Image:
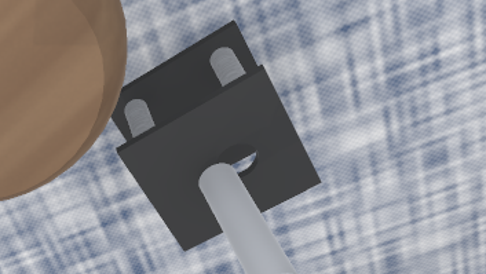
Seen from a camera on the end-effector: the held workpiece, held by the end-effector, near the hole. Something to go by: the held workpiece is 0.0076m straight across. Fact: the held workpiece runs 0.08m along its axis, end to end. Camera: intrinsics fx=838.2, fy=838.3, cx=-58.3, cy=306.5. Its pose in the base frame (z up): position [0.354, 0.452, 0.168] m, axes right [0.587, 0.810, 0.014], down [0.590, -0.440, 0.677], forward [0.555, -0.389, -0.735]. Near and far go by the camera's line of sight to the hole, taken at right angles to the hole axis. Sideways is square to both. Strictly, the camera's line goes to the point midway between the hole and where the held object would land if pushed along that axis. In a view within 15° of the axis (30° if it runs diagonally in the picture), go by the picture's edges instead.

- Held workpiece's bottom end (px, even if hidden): [215, 176]
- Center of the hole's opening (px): [237, 161]
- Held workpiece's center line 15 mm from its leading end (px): [240, 220]
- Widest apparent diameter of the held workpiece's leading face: 31 px
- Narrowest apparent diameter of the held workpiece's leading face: 22 px
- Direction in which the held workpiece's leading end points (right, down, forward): [-0.09, -0.68, 0.73]
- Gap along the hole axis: 1.1 mm
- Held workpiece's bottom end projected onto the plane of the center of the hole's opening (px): [214, 173]
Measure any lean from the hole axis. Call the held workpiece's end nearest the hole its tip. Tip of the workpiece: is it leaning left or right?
Left.
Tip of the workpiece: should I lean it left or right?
Right.
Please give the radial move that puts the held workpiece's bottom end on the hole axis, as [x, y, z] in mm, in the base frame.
[0.0, 5.0, 0.0]
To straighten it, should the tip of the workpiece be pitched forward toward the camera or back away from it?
The tip should be pitched back away from the camera.
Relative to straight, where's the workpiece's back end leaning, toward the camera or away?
It's leaning away from the camera.
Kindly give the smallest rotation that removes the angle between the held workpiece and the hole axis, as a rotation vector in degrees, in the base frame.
[3, -3, 0]
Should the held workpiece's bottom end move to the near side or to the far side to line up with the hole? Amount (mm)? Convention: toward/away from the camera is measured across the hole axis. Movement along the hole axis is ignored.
0.3 mm to the near side
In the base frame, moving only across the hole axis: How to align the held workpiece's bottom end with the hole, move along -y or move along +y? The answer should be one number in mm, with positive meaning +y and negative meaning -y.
5.0
